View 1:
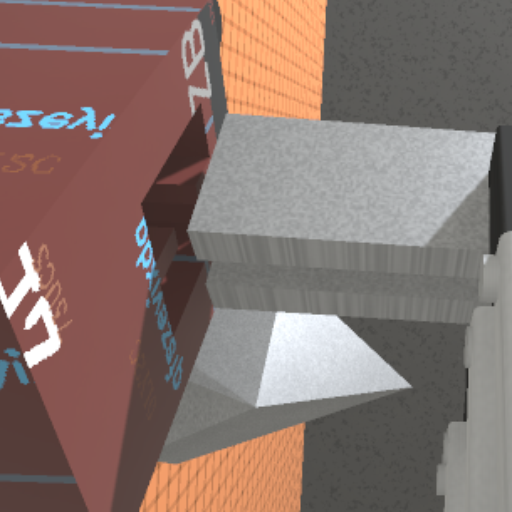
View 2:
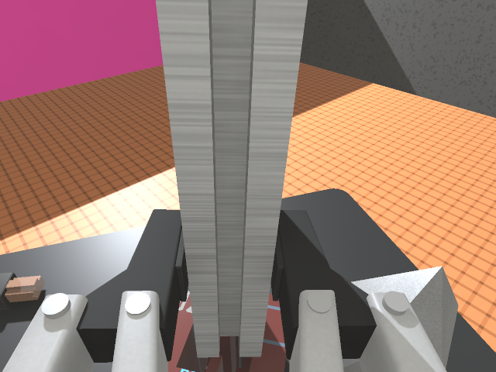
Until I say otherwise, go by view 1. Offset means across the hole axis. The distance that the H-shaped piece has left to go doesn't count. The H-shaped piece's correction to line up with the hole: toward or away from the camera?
Toward

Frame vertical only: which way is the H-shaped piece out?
Toward the top

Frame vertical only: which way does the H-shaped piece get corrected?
Toward the bottom

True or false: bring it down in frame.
True

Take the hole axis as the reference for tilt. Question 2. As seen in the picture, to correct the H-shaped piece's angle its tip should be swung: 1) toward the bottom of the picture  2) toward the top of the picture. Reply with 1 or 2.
1

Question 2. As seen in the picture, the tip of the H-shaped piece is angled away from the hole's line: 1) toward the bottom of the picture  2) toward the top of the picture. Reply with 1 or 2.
2
